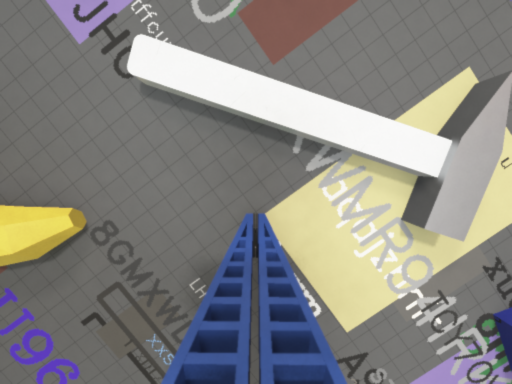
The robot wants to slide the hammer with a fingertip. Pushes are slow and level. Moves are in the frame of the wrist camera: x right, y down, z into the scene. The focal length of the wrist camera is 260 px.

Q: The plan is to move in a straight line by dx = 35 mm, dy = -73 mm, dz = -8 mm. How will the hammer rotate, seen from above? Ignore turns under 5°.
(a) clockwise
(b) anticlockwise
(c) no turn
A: a

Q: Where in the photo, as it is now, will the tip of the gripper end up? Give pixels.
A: (324, 86)

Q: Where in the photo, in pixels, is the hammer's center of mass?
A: (435, 164)

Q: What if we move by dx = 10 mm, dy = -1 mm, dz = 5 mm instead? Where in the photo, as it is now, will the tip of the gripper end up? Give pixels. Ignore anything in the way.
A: (274, 225)

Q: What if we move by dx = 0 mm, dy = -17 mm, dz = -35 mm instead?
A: (255, 196)
